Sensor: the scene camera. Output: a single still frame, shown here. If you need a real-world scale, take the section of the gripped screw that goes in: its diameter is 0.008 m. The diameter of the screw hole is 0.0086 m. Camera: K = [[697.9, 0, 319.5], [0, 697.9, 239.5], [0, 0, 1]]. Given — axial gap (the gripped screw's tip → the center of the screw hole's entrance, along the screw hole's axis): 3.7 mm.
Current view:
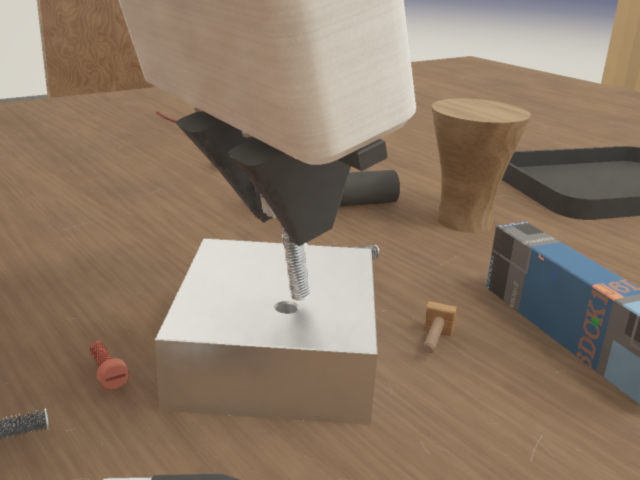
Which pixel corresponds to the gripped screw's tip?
(300,295)
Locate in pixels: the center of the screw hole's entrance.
(286,307)
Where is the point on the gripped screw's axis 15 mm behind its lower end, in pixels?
(296,263)
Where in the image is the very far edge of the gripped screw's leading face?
(300,289)
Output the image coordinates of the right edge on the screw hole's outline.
(297,307)
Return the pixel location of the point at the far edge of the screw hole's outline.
(287,301)
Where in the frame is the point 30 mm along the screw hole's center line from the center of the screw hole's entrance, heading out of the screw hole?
(289,237)
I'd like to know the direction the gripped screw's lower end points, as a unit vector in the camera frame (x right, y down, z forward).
[0.09, 0.85, 0.52]
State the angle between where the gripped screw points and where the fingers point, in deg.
6°
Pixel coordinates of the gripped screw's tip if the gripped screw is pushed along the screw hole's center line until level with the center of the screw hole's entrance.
(300,303)
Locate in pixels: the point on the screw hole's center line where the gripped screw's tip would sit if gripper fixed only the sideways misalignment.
(287,298)
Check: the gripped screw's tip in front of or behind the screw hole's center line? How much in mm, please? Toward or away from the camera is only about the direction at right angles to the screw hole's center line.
Behind, 3.2 mm
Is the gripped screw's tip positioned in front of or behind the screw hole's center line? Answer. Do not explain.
Behind
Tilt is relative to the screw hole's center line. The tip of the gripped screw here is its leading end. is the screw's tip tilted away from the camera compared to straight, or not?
yes
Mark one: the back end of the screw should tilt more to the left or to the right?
right
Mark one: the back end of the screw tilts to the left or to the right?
left
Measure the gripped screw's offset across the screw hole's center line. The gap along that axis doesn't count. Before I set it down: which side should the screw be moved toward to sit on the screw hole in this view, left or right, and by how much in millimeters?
Left, 5.1 millimeters
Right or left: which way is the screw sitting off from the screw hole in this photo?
right
